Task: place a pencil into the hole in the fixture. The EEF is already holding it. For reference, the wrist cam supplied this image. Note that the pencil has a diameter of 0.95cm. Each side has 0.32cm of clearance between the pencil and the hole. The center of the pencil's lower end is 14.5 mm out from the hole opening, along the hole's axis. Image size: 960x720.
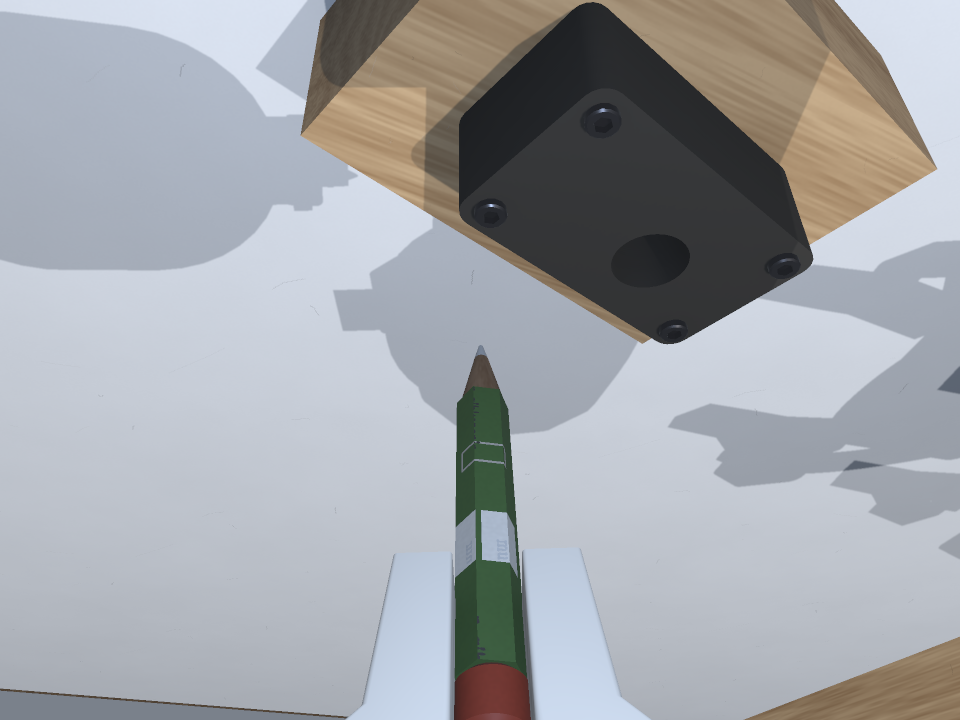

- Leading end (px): [480, 347]
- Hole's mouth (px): [650, 261]
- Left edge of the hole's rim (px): [611, 266]
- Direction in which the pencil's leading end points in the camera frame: [-0.02, -0.55, 0.83]
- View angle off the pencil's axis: 33°
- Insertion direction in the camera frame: [-0.01, -0.81, 0.59]
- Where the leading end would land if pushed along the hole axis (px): [479, 292]
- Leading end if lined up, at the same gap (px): [660, 317]
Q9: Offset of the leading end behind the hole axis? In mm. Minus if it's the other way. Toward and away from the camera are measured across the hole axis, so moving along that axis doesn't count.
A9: 3.8
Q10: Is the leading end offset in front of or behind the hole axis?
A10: Behind
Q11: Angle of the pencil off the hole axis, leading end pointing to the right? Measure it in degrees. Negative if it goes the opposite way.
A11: -3
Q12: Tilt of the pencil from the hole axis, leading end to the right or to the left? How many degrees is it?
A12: 3° left
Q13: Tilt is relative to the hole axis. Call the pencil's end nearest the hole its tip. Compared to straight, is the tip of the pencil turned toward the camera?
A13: No
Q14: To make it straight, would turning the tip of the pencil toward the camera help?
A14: Yes
